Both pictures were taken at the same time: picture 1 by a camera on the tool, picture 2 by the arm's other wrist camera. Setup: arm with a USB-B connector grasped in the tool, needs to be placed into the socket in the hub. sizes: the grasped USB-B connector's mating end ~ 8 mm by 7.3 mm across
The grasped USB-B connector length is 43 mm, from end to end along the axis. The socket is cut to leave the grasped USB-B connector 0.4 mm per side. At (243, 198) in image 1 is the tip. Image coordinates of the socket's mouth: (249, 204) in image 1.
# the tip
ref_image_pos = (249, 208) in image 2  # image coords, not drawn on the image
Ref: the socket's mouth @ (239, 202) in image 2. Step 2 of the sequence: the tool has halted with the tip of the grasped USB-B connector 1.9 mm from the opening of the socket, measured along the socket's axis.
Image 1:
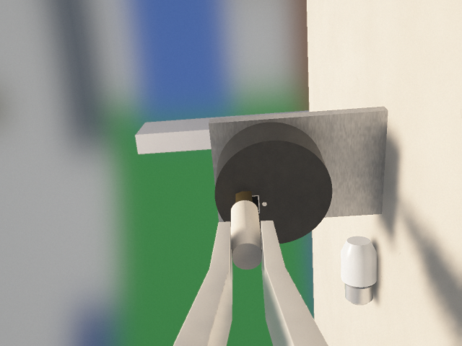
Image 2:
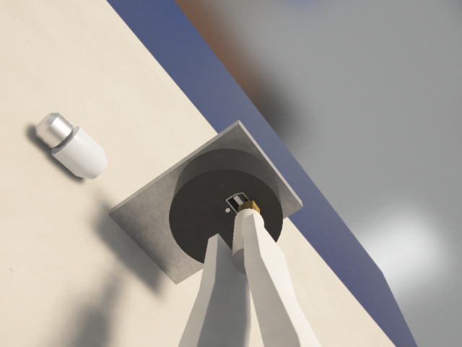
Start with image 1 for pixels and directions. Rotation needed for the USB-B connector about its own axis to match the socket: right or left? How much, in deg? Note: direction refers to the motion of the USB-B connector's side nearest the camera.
2 deg left

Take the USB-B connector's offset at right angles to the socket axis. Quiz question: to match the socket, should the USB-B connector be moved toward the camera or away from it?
Away from it

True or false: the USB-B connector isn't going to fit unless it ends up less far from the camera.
False

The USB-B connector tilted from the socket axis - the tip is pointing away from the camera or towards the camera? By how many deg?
3 deg towards

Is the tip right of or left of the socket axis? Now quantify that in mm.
2.8 mm left

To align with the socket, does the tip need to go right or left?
right

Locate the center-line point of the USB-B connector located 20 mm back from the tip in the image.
(245, 222)

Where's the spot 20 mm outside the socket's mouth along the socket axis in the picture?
(250, 227)

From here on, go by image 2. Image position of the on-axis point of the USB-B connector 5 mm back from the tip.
(249, 213)

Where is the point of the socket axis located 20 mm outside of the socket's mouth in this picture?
(239, 224)

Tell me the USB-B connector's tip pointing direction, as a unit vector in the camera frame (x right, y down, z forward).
[0.06, -0.40, 0.92]

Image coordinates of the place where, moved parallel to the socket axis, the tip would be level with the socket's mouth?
(249, 206)

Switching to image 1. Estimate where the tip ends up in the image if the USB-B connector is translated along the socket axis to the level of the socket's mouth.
(243, 196)

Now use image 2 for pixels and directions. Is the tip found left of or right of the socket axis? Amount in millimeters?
4.7 mm right

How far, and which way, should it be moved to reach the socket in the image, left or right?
4.7 mm left
